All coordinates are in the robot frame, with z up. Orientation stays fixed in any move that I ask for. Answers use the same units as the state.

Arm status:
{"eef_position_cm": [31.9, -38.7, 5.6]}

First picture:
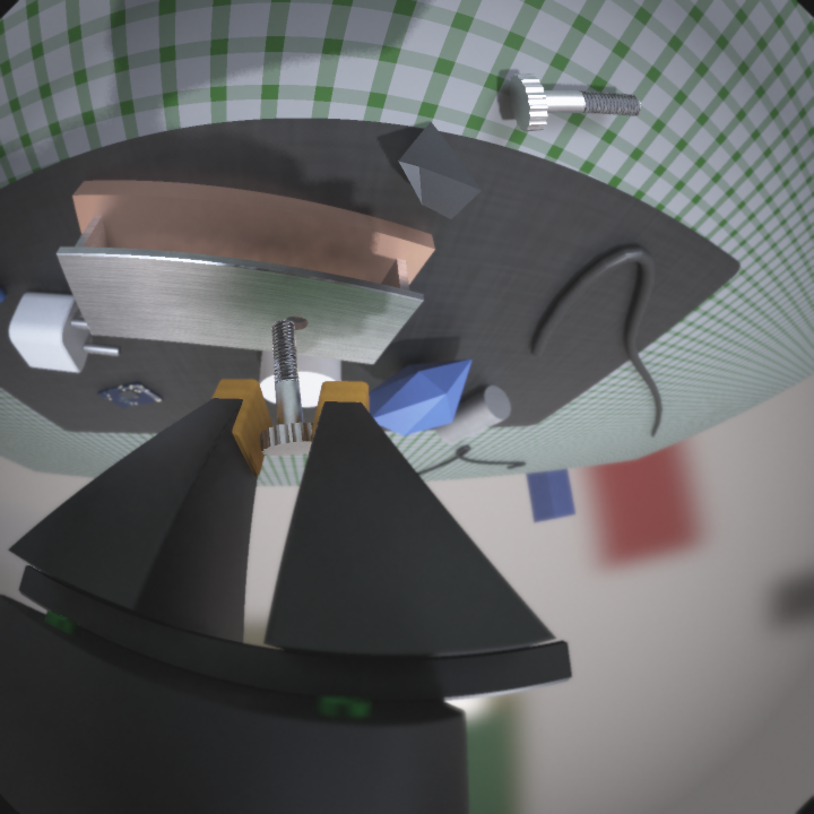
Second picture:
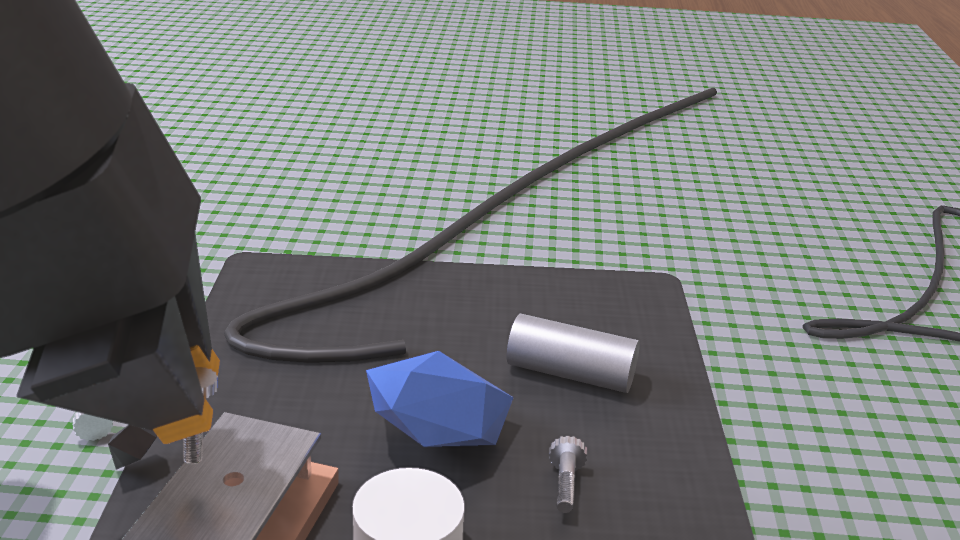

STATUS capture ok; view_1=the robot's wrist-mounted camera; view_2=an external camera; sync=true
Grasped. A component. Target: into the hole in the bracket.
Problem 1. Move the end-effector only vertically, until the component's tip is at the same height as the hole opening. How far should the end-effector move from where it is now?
[0.0, 0.0, -0.9]
